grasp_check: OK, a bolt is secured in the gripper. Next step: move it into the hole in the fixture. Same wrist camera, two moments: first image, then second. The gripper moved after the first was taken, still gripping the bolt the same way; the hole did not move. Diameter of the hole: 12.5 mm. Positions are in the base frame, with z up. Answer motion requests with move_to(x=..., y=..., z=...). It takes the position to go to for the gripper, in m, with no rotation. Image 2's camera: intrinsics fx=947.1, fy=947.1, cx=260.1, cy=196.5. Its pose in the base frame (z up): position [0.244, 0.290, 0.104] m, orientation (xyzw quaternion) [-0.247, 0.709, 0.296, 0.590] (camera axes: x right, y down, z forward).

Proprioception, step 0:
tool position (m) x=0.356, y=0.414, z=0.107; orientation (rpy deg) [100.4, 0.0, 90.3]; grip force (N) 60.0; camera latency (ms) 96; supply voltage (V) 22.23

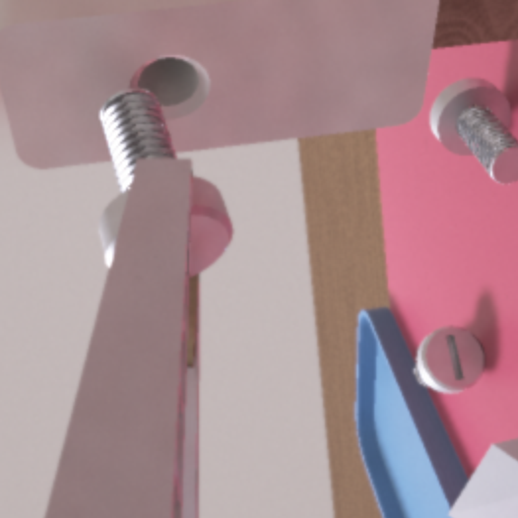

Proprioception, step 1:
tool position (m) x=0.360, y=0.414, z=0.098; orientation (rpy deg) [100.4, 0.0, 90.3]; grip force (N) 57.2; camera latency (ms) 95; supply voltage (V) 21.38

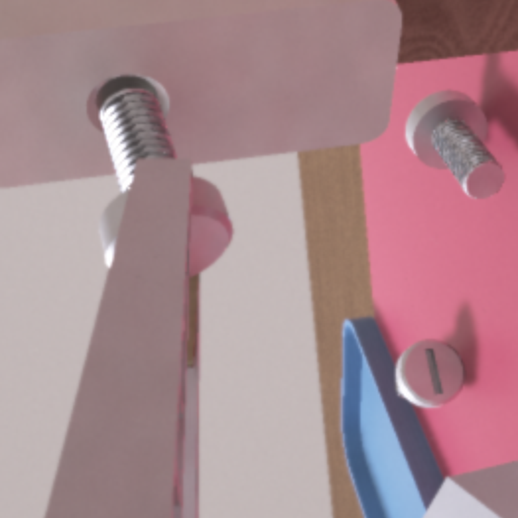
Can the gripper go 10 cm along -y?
move_to(x=0.360, y=0.314, z=0.098)

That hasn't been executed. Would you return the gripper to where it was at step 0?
move_to(x=0.356, y=0.414, z=0.107)

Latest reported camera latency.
95 ms
